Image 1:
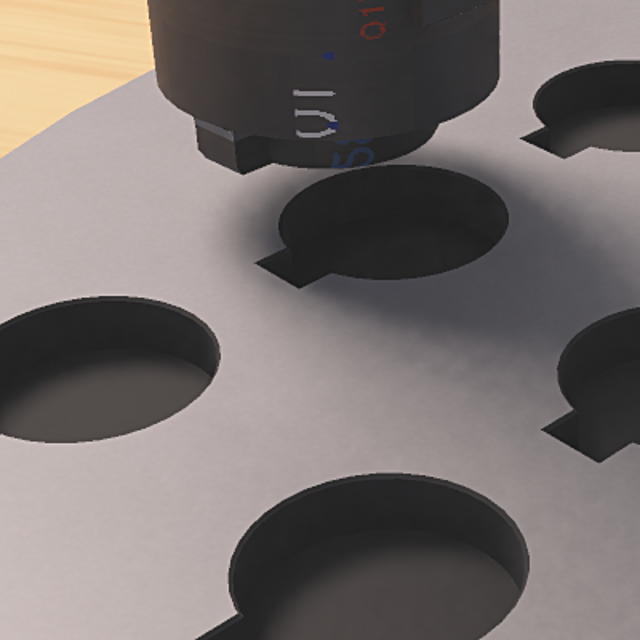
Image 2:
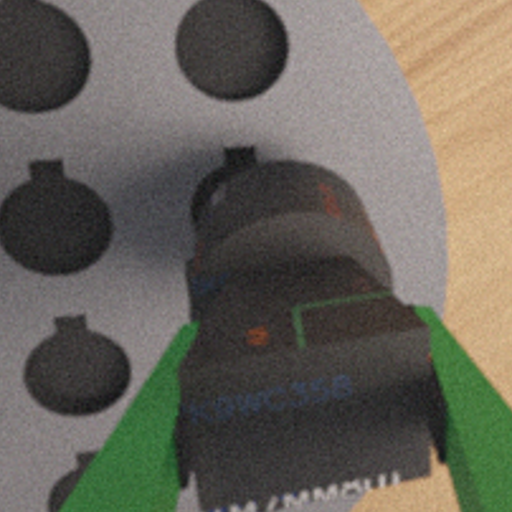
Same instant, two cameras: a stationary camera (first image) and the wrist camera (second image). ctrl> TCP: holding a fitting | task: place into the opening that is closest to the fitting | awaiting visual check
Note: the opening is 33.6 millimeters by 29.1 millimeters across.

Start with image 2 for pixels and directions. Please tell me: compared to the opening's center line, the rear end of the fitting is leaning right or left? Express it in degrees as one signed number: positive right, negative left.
1.5
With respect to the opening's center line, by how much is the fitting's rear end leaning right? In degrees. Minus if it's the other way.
1.5
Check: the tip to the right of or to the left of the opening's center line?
right
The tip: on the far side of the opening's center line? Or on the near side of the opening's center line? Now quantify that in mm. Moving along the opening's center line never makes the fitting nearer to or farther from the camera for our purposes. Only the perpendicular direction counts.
0.9 mm to the near side
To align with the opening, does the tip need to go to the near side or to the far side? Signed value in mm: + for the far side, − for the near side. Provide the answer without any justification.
0.9
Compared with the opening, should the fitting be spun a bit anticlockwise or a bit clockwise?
clockwise
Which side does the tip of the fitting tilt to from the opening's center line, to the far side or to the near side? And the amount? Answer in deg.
2.6° to the near side
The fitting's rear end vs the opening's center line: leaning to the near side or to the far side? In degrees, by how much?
2.6° to the far side
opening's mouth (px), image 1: (394, 219)
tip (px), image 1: (332, 123)
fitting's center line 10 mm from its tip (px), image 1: (328, 49)
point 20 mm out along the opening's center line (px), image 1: (385, 76)
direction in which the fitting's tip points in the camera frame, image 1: [-0.02, 0.82, 0.58]
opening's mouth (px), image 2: (244, 211)
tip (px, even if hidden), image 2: (282, 222)
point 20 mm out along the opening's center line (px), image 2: (243, 246)
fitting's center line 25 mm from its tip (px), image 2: (290, 276)
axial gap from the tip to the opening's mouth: 10.3 mm
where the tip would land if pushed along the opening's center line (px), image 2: (280, 205)
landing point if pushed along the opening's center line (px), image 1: (338, 194)
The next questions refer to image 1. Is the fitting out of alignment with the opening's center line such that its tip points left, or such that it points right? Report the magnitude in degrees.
1.1° left
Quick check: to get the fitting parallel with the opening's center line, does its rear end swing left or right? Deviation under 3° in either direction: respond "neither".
neither
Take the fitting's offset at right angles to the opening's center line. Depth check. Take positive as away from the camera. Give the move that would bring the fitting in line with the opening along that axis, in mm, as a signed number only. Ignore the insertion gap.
-7.5
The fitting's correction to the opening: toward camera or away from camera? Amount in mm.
Toward camera, 7.5 mm.
